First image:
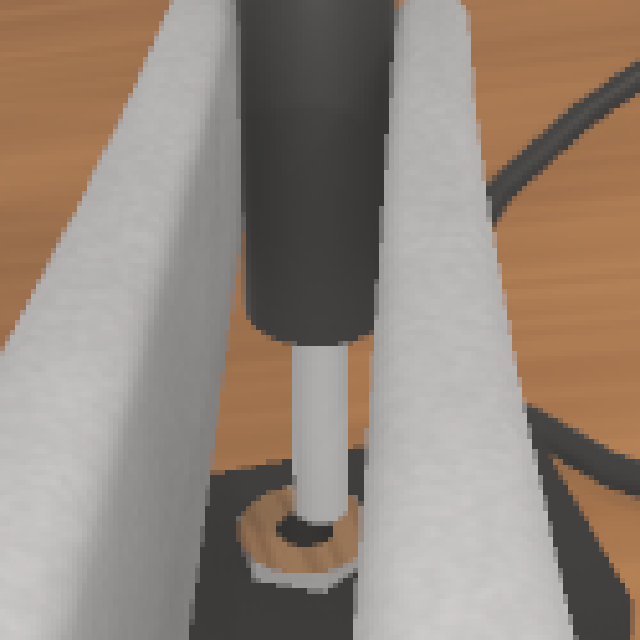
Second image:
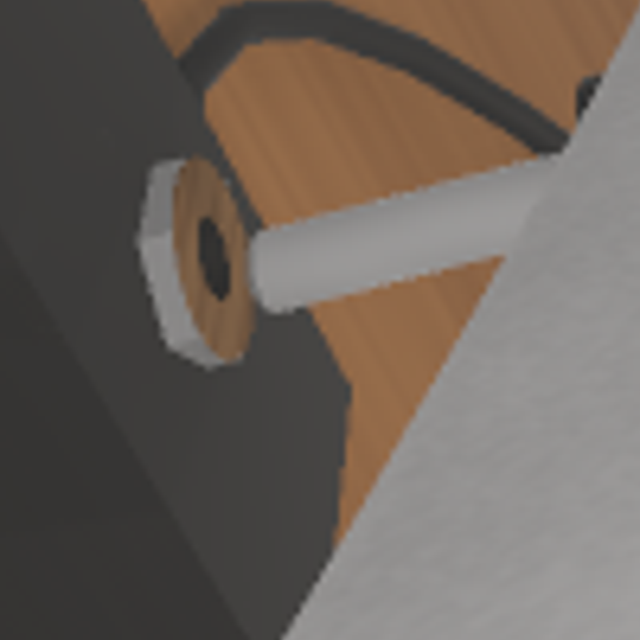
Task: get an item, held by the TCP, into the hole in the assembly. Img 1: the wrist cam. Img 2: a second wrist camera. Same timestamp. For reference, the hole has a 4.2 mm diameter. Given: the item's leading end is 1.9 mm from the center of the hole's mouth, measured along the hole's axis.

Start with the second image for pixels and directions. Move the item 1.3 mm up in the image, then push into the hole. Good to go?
Yes. It's already straight, so go ahead.
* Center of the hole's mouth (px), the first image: [305, 528]
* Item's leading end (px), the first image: [321, 512]
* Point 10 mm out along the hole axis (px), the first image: [303, 416]
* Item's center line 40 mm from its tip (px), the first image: [316, 17]
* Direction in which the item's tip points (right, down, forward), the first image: [-0.02, 0.90, 0.44]
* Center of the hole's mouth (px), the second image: [213, 258]
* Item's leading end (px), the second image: [256, 275]
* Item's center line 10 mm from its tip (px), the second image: [451, 224]
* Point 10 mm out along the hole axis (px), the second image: [408, 207]
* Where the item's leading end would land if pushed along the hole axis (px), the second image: [218, 285]
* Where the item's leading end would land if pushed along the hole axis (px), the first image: [321, 533]

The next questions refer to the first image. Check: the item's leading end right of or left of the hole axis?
Right

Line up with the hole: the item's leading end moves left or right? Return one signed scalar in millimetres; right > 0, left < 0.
-1.2
